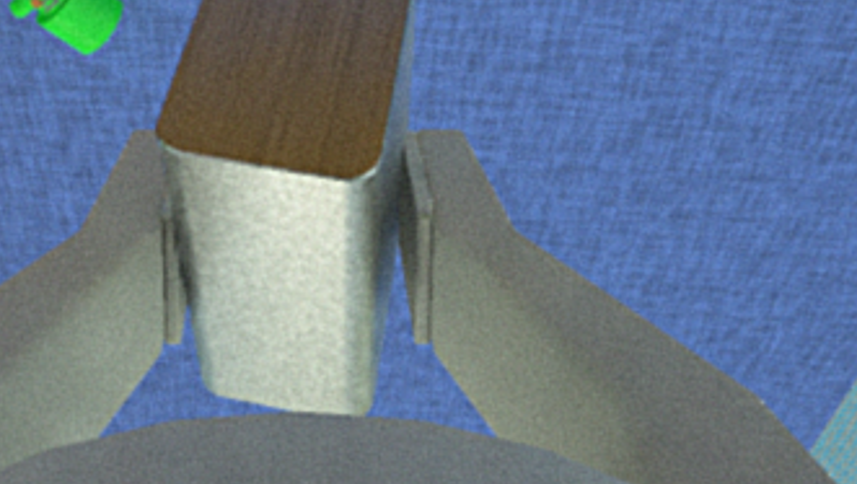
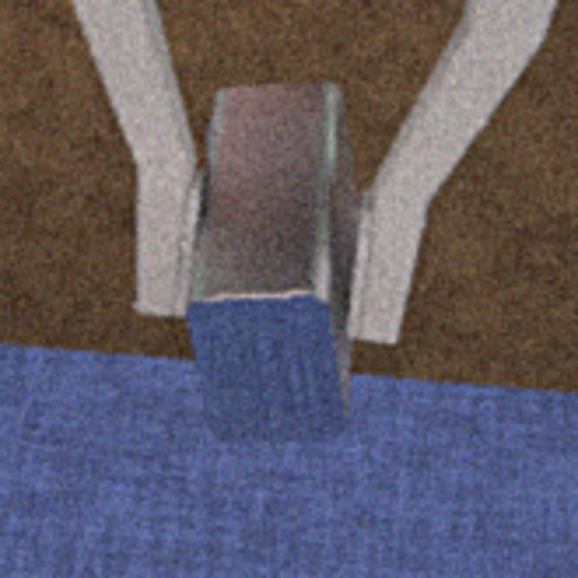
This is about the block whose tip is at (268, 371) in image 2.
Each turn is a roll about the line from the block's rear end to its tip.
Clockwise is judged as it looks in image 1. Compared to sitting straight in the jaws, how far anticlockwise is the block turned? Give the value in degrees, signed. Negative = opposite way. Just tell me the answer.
-12.0
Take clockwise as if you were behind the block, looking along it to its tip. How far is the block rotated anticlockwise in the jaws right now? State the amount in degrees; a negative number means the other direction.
-12.0
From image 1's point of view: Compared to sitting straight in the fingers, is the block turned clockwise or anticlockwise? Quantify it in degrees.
12.0° clockwise
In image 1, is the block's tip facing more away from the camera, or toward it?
away
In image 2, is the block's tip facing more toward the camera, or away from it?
toward
